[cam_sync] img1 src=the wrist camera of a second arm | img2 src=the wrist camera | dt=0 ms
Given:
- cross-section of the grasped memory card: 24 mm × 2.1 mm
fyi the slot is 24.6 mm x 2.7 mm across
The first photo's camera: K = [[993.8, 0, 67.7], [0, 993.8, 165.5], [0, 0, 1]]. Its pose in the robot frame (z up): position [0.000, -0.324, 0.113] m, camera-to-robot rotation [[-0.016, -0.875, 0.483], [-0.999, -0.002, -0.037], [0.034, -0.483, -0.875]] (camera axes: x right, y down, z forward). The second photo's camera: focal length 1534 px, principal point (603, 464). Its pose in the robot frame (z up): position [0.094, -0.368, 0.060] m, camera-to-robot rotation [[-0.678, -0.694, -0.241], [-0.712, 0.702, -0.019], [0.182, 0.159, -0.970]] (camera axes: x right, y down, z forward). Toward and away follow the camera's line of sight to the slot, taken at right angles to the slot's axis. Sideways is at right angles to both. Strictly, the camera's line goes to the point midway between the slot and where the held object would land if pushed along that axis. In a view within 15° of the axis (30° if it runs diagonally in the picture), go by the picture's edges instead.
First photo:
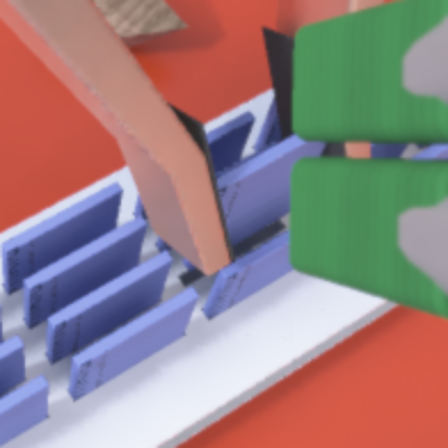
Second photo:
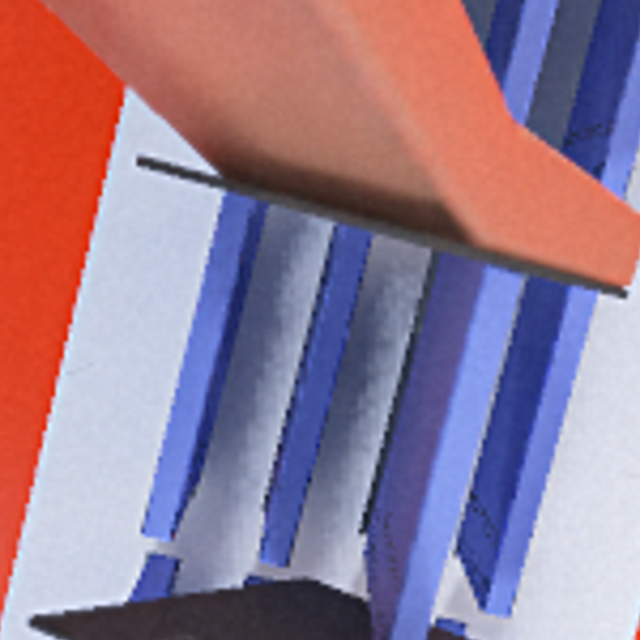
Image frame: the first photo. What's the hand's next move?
It's lined up and straight, so guide it straight in.
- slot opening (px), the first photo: (232, 251)
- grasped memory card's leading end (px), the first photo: (237, 237)
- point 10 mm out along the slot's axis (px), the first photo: (242, 229)
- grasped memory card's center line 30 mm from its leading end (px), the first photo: (270, 159)
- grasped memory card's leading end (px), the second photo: (416, 404)
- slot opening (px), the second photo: (412, 392)
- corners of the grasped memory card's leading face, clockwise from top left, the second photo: (442, 247), (469, 254), (389, 557), (363, 551)
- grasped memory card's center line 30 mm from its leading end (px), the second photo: (447, 470)
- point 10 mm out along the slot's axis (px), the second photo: (421, 407)
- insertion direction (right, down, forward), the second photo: [-0.18, -0.16, 0.97]
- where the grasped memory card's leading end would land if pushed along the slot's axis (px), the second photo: (410, 394)
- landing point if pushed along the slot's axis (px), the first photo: (231, 251)
